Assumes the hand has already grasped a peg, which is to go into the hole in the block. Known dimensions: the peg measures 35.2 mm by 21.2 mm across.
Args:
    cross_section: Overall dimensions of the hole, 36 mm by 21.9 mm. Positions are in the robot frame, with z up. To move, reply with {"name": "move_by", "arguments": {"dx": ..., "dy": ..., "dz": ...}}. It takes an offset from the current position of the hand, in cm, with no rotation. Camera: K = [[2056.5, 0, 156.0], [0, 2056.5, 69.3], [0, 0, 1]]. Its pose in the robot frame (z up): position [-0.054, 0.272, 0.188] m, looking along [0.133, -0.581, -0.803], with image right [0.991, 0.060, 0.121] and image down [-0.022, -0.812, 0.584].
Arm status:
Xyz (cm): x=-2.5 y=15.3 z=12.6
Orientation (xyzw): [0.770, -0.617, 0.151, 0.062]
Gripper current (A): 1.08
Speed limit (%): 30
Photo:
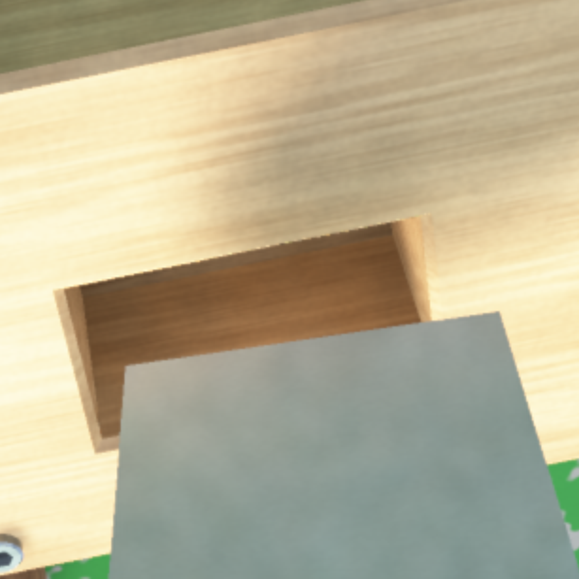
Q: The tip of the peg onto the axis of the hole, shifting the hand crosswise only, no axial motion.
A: {"name": "move_by", "arguments": {"dx": -0.4, "dy": -0.2, "dz": 0.0}}
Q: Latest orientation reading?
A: [0.770, -0.617, 0.151, 0.062]
